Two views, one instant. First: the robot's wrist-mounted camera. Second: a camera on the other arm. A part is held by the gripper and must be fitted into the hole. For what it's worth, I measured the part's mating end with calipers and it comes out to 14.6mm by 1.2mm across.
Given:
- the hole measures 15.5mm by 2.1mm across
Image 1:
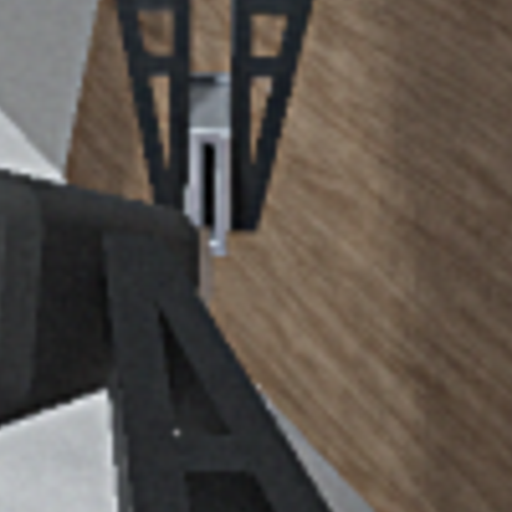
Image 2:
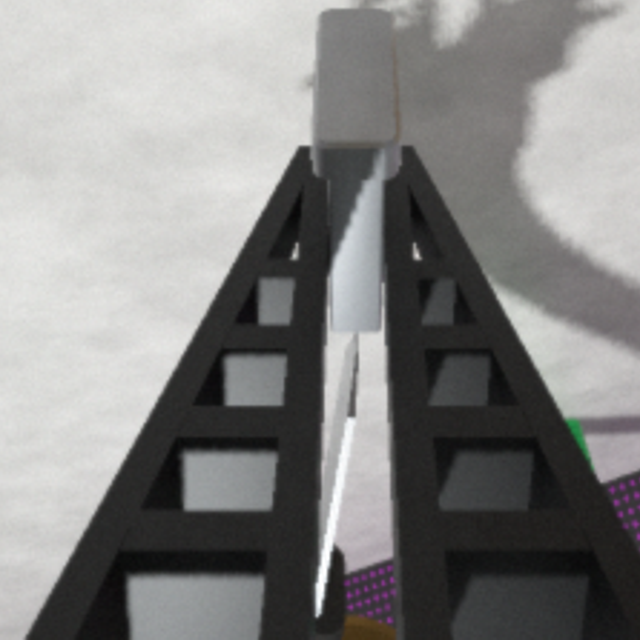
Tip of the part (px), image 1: x=210, y=282
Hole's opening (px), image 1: x=209, y=193
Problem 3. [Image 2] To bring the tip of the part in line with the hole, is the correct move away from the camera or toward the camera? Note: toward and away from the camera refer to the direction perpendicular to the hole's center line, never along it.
Toward
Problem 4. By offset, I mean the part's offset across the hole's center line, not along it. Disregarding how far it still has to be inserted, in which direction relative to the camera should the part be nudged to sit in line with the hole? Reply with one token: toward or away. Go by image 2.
toward
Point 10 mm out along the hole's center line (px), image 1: x=209, y=212
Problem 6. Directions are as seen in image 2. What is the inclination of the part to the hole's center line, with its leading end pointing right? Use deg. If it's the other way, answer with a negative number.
8
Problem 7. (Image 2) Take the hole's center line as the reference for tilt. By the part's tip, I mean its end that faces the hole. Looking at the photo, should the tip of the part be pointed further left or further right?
It should be pointed further left.
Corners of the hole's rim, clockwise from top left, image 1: x=203, y=145, x=217, y=145, x=214, y=242, x=201, y=241
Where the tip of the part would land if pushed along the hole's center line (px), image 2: x=357, y=238
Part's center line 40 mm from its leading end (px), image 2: x=323, y=530
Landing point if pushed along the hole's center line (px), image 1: x=209, y=224
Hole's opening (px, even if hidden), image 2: x=355, y=267
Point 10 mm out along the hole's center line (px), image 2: x=355, y=309
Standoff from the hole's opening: 27 mm
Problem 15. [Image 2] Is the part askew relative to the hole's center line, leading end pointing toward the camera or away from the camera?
Away
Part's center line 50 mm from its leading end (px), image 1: x=150, y=285
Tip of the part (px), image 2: x=356, y=342
